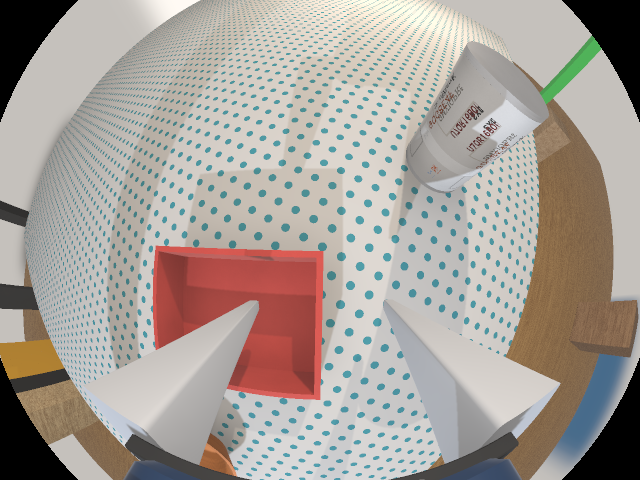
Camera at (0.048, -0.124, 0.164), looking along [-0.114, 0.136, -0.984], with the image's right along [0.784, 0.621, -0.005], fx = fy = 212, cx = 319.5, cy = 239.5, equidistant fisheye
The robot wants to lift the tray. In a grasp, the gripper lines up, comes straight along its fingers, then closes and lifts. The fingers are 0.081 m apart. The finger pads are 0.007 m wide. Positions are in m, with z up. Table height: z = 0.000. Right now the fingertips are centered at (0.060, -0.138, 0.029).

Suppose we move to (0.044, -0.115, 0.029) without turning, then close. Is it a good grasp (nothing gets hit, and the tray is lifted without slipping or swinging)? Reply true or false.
true

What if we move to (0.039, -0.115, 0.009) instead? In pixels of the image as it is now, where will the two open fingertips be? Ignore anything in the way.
(264, 259) and (372, 259)

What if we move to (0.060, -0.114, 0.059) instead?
(269, 276) and (424, 273)

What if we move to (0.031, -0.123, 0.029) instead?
(241, 259) and (363, 259)
